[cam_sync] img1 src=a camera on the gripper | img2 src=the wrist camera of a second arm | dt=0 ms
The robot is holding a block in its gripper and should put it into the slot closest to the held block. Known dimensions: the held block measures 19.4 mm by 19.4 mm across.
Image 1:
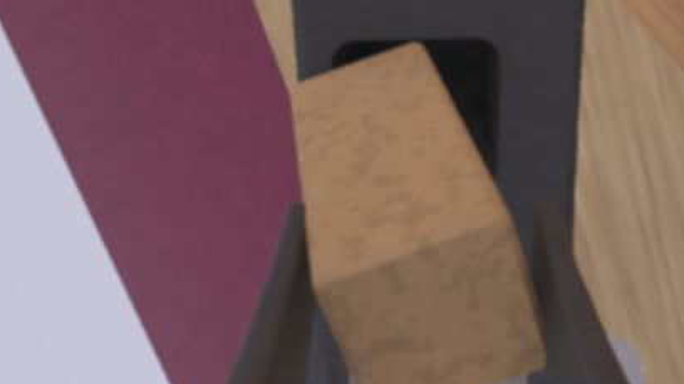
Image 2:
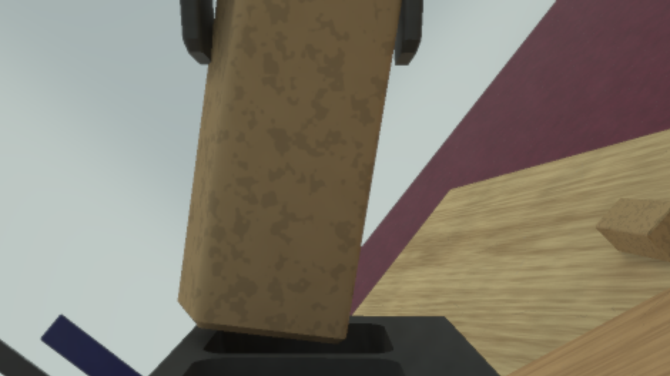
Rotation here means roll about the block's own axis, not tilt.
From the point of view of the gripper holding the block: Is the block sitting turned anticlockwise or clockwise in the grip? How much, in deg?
16.3 degrees anticlockwise
